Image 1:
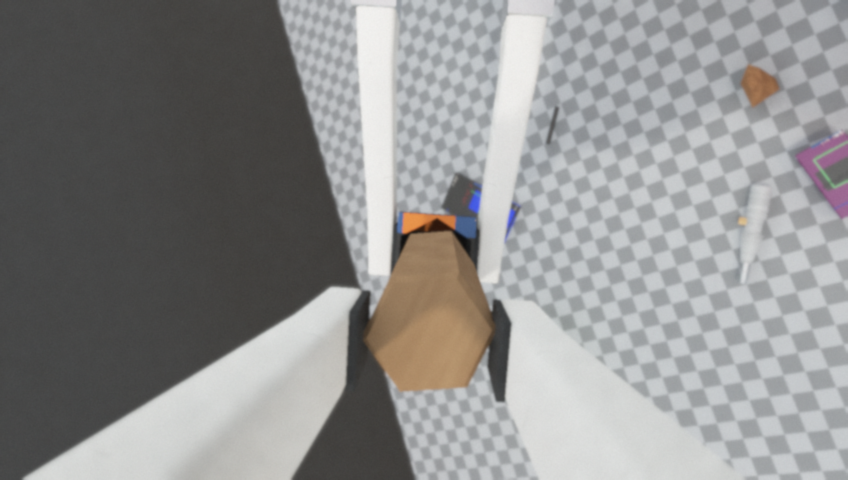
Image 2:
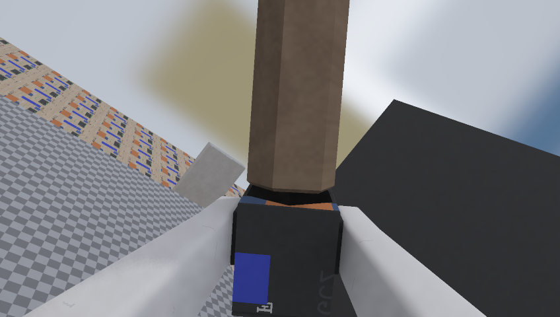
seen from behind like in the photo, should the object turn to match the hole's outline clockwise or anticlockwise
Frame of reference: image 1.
anticlockwise

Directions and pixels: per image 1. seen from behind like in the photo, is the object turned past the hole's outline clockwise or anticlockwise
clockwise

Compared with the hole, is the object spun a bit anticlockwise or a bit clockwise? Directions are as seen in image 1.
clockwise

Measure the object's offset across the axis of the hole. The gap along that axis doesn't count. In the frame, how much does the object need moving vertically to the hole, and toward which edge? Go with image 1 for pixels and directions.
3.1 mm, toward the top edge

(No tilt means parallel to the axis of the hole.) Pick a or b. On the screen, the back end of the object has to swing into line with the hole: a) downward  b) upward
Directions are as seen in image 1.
b

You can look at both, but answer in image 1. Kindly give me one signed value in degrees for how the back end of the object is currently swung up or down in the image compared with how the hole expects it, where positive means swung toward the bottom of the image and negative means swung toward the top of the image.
+4°
